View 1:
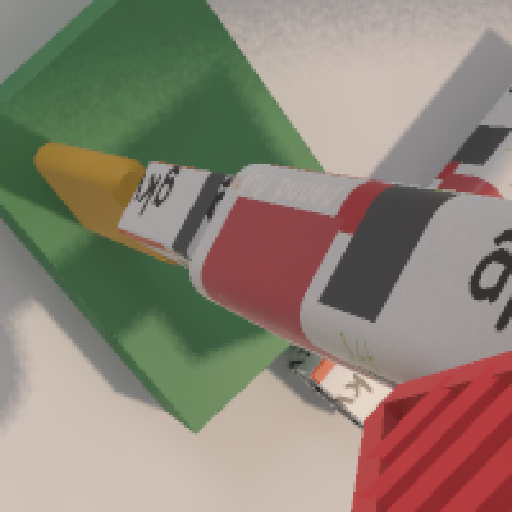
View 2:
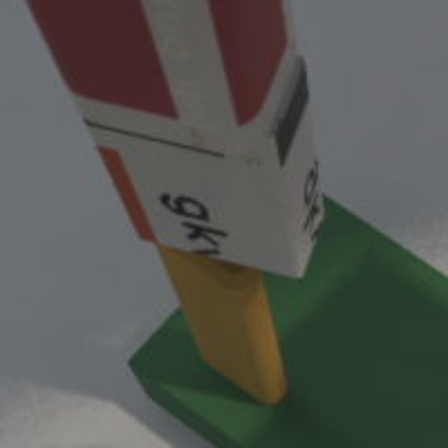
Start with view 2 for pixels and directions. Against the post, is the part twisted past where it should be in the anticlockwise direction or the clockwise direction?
anticlockwise
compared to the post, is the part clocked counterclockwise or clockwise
counterclockwise
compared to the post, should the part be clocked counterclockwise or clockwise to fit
clockwise
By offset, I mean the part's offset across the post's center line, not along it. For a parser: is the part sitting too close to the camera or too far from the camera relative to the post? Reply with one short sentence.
It is too close to the camera.
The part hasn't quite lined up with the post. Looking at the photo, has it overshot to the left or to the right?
It has overshot to the right.
